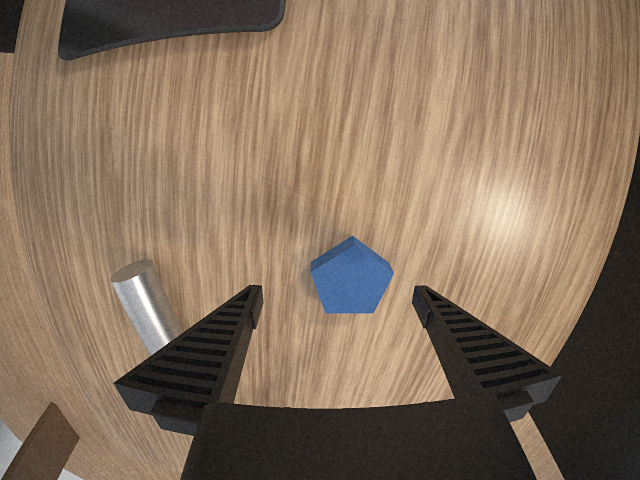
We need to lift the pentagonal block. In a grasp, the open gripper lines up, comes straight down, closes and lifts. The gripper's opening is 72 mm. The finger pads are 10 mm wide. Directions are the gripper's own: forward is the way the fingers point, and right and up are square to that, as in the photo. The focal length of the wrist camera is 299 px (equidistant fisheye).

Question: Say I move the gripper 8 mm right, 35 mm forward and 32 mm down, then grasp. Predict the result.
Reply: It's held firmly, and lifts cleanly.

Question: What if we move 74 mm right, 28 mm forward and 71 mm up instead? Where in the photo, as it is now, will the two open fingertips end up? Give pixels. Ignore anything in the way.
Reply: (415, 139) and (527, 154)

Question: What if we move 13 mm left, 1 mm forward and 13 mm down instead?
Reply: (240, 312) and (384, 314)
